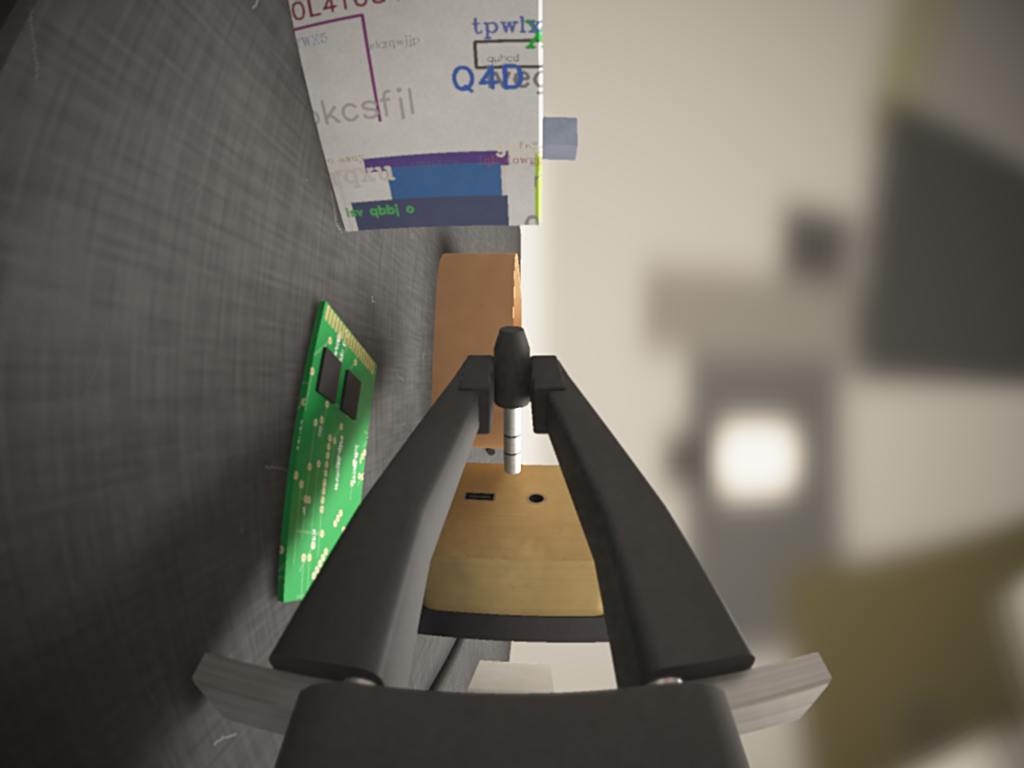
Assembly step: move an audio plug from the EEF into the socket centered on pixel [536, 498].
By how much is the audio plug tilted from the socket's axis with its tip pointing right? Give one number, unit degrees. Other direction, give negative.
0
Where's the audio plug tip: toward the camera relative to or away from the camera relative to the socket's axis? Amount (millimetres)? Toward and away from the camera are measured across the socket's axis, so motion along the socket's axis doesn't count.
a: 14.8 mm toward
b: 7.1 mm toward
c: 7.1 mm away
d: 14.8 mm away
a
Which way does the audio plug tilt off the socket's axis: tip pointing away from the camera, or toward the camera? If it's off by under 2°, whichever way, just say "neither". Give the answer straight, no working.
neither
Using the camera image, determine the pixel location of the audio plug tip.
[512, 471]
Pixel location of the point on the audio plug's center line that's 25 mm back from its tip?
[512, 414]
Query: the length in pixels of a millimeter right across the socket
2.3
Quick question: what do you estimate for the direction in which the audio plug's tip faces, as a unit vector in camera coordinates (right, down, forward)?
[0.00, 0.92, 0.38]
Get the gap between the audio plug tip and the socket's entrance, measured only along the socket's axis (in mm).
23.9
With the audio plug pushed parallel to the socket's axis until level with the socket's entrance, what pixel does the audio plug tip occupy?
[512, 518]
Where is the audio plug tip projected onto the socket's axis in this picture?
[537, 452]
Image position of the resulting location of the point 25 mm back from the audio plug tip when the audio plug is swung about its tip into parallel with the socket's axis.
[512, 414]
